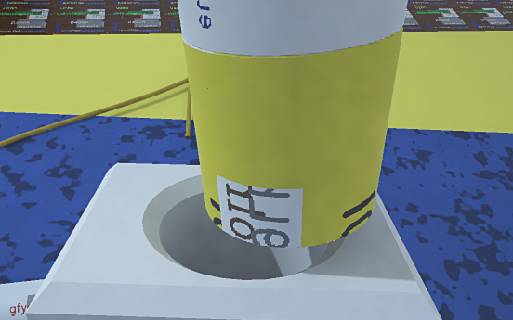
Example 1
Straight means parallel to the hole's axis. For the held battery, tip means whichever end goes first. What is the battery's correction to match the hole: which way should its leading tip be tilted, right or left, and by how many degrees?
Left, 5 degrees
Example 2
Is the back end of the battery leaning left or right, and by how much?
Left, 5°
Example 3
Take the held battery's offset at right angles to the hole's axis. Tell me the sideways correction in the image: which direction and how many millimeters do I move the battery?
Left, 6 mm
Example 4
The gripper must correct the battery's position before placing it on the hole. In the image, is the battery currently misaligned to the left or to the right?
To the right
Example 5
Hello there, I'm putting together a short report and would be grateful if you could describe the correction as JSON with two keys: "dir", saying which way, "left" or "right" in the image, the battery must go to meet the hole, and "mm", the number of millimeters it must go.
{"dir": "left", "mm": 6}
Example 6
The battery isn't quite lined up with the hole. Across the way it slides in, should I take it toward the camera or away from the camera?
away
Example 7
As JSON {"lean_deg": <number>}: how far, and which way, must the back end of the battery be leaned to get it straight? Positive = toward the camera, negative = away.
{"lean_deg": -3}
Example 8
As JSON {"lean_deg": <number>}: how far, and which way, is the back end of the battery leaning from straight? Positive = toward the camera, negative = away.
{"lean_deg": 3}
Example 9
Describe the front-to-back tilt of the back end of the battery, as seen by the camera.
Leaning toward the camera
